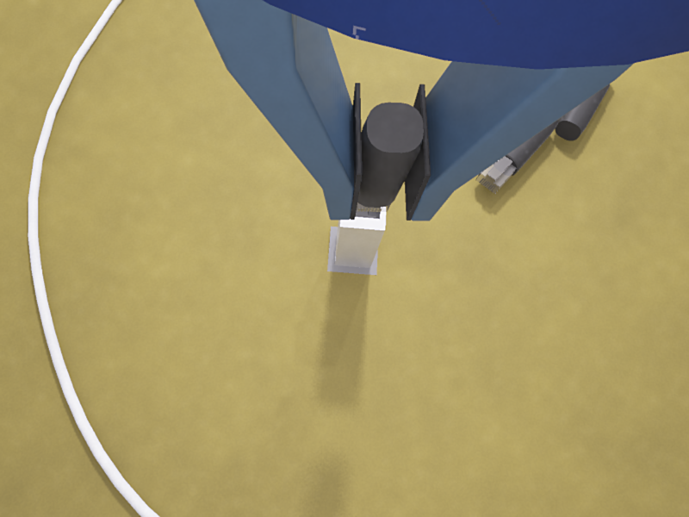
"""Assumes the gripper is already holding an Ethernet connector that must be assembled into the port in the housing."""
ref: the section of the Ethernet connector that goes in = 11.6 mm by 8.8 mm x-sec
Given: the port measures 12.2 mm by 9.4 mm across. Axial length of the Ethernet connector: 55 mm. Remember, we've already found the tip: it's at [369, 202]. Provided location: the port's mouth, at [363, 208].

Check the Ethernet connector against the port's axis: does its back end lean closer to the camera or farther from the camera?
Closer

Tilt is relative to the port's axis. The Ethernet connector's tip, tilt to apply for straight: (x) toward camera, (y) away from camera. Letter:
x

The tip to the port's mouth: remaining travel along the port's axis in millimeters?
16.6 mm

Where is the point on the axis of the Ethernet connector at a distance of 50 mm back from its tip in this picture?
[392, 136]

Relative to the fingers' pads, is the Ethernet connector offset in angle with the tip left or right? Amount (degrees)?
Left, 1°

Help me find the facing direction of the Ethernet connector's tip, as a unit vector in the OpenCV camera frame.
[-0.06, 0.19, 0.98]

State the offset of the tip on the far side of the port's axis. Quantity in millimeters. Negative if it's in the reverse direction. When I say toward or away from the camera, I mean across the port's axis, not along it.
-4.8

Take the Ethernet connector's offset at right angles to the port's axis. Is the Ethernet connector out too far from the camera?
No

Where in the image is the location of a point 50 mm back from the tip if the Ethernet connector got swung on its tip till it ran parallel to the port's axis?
[392, 113]

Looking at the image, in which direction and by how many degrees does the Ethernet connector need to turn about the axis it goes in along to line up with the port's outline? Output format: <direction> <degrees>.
clockwise 4

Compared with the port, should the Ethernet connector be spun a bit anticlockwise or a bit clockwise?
clockwise

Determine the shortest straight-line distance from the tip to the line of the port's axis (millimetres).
4.9 mm
